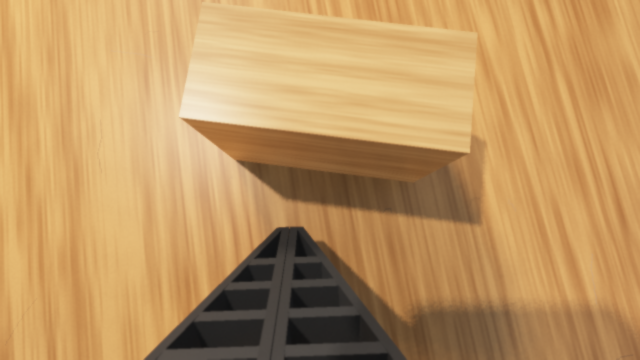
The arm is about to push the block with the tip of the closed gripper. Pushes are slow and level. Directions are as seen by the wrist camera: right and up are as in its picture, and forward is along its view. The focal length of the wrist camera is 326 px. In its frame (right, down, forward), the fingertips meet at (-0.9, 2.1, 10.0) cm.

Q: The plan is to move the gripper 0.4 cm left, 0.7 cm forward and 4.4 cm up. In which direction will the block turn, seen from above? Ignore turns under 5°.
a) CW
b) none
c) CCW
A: a

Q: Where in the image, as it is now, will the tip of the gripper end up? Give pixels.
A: (282, 111)

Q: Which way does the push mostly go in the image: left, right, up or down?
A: up

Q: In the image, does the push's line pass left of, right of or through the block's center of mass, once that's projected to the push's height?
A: Left of it
